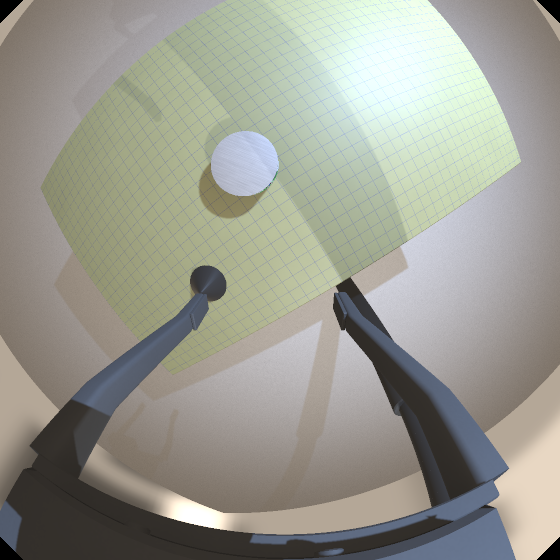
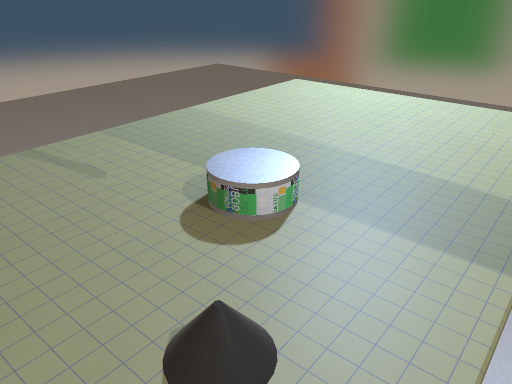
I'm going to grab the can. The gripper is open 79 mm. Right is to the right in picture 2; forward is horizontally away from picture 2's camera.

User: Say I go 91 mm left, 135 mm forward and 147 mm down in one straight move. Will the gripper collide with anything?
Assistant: No.
